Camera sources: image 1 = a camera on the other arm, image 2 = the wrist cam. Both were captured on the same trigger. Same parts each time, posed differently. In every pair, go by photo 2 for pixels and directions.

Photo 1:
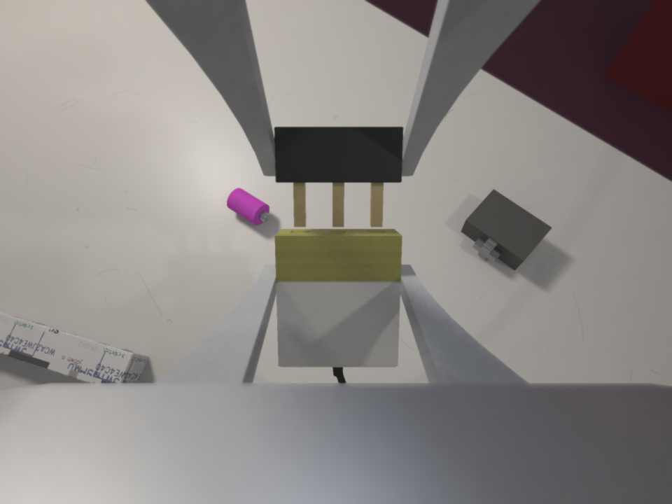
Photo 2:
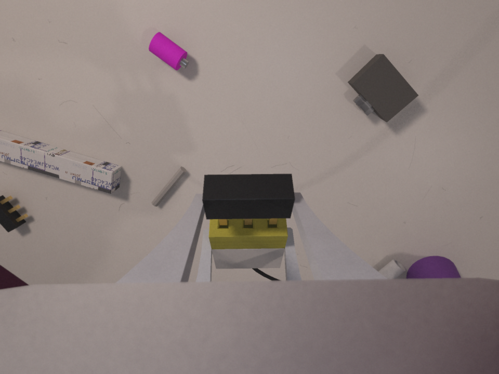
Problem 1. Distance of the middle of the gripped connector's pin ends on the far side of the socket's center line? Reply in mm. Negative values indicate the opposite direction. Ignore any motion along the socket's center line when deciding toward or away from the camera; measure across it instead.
0.0

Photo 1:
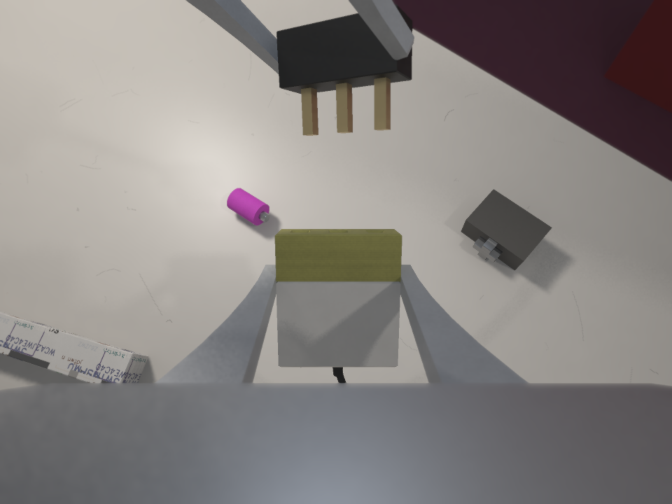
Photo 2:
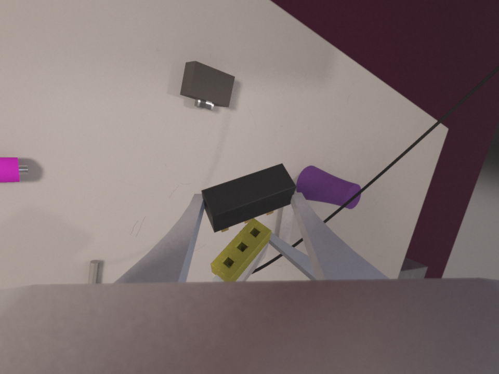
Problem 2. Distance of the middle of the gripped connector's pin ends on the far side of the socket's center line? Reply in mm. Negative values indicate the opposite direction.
1.5

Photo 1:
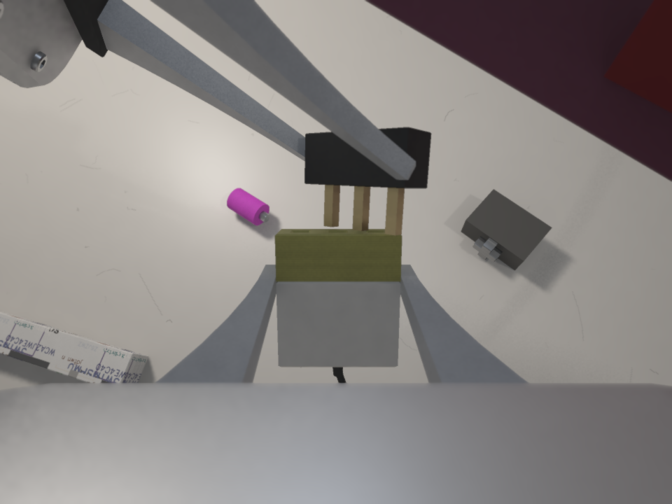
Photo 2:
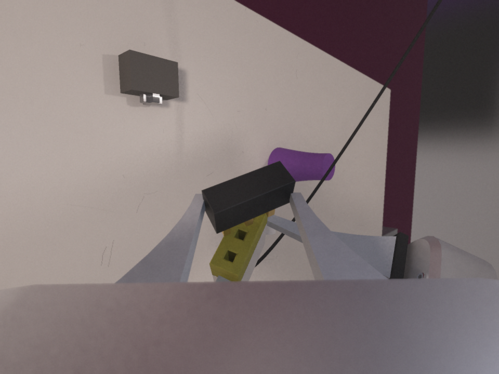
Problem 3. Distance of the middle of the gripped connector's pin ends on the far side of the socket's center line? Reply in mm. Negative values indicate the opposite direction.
6.0

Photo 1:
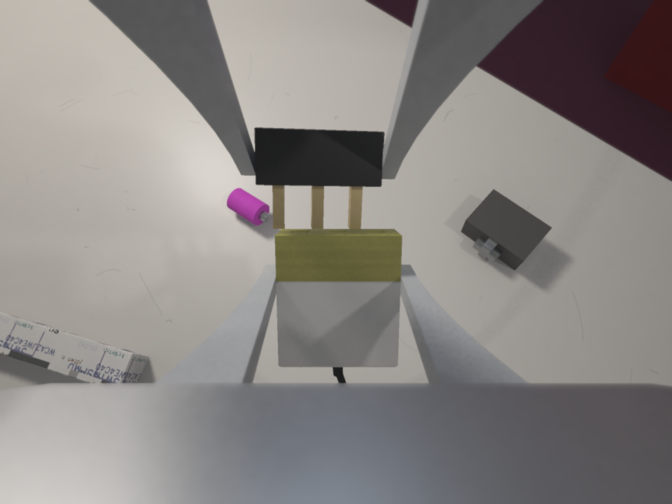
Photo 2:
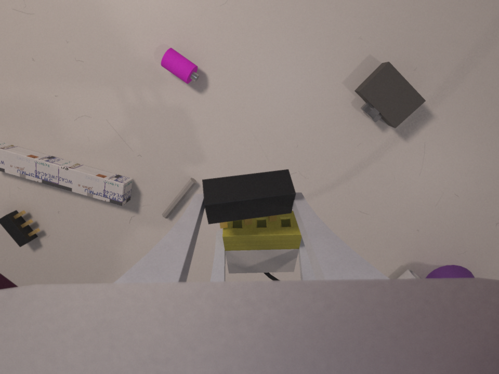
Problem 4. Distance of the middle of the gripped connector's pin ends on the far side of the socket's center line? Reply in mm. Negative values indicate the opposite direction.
0.0

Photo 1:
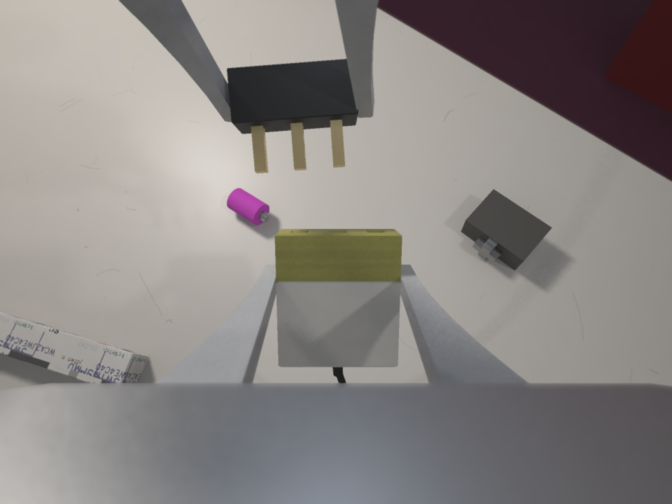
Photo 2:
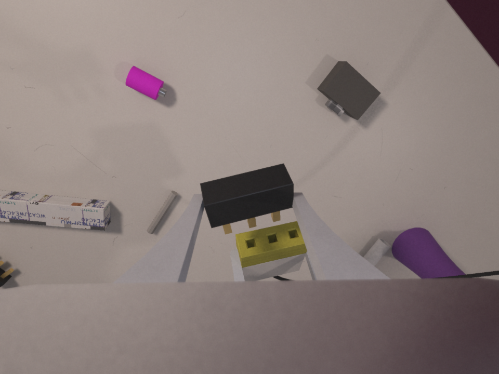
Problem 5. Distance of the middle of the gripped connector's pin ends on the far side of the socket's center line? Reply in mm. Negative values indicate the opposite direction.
-3.6
